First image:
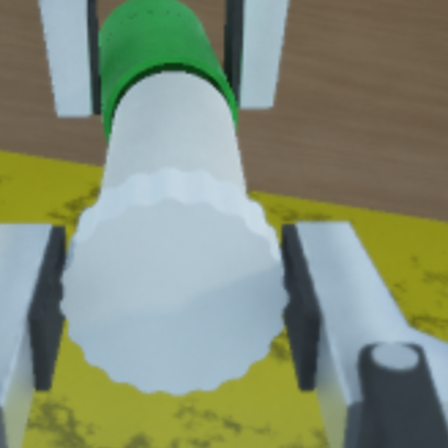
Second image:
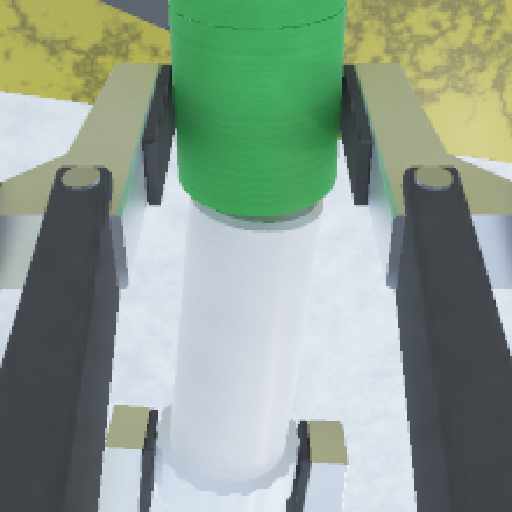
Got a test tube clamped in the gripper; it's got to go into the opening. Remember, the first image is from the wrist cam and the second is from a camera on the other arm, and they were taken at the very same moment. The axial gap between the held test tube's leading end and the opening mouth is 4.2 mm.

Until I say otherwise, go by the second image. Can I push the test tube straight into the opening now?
Not yet. Tilt the test tube's rear end 6.0 degrees right and 3.8 degrees farther from the camera, pivoting on its tip. Then guide it straight in.
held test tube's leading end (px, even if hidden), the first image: [172, 129]
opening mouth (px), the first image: [170, 121]
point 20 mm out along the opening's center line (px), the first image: [181, 161]
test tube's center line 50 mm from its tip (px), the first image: [173, 236]
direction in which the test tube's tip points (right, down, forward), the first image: [0.01, -0.48, 0.88]
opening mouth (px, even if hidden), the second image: [257, 170]
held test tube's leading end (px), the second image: [257, 190]
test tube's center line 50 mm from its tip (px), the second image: [232, 399]
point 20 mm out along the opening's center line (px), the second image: [257, 259]
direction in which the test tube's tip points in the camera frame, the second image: [0.11, -0.91, -0.39]
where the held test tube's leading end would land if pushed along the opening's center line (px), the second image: [257, 170]
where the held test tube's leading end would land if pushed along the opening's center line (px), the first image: [170, 121]
